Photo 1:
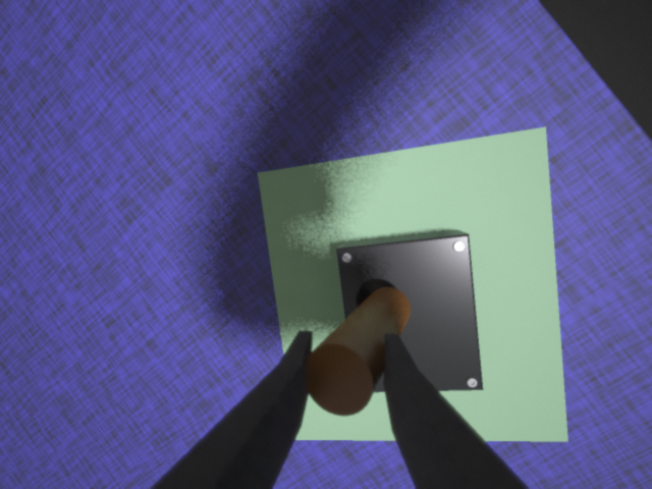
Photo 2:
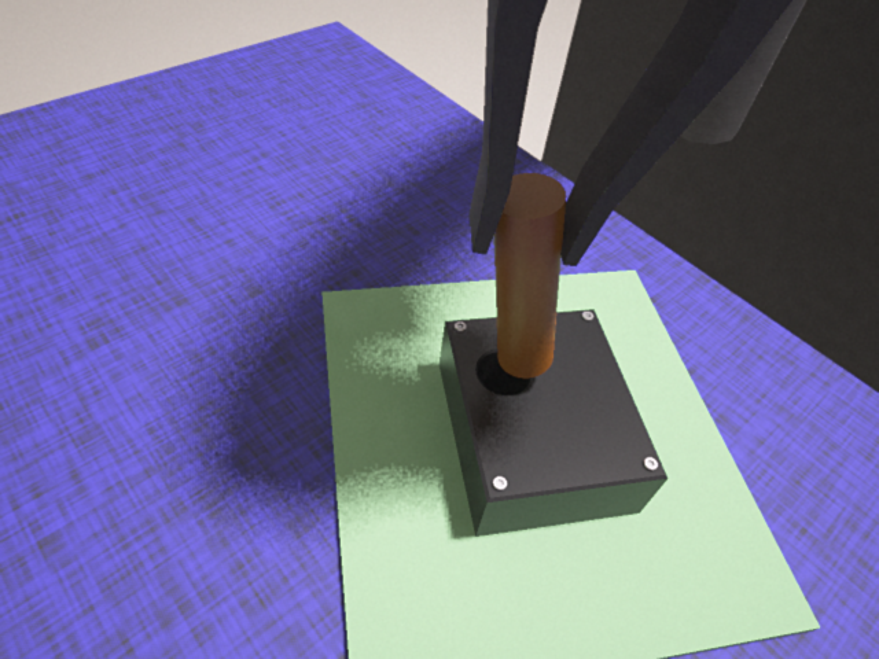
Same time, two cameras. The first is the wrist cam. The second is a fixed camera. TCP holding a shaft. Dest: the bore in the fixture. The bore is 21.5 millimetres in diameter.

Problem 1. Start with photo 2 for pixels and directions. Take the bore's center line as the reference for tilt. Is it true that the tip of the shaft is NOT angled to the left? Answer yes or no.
yes
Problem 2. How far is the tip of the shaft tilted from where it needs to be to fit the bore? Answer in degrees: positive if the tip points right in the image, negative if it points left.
+10°
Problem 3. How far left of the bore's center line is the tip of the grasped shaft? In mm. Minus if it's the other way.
-6.0
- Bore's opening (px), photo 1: (377, 299)
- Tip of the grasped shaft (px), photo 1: (388, 308)
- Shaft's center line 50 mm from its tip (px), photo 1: (361, 345)
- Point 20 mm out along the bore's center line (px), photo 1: (375, 310)
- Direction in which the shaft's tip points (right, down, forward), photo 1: [0.35, -0.09, 0.93]
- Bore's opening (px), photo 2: (504, 371)
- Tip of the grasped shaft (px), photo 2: (525, 355)
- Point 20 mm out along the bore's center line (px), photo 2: (513, 340)
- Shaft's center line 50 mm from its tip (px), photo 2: (527, 262)
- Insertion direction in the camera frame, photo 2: [-0.08, 0.64, 0.77]
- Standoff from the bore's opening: 11.8 mm
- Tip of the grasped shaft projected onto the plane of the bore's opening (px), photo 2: (519, 373)
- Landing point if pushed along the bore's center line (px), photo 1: (389, 301)
